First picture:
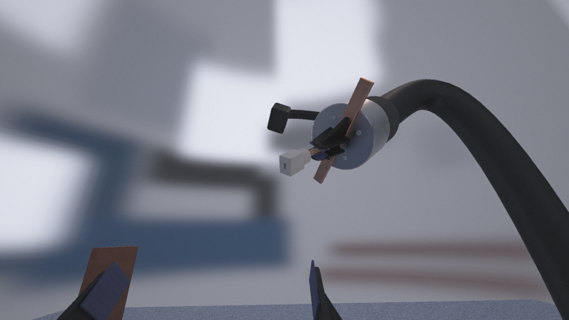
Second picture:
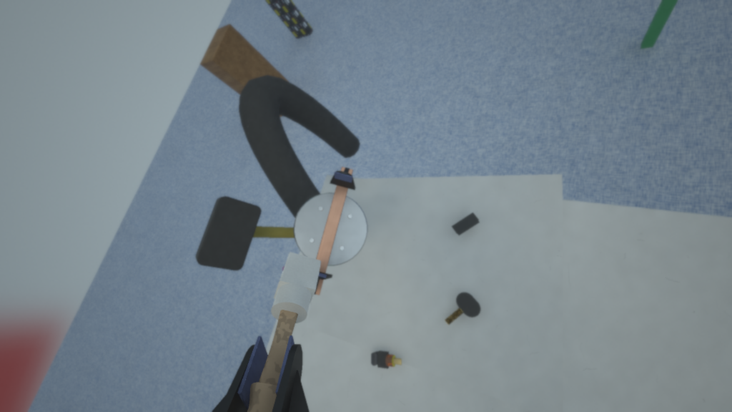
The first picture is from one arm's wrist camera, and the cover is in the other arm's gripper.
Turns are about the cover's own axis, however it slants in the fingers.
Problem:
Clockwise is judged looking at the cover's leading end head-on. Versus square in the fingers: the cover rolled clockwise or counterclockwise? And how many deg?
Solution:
22° counterclockwise
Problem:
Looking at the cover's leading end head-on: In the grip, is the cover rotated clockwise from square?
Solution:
no
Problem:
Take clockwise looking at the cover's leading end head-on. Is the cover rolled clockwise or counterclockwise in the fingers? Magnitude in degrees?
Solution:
22° counterclockwise
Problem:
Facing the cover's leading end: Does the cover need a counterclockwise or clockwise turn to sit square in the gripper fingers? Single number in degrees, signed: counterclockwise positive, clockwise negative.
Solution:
-22
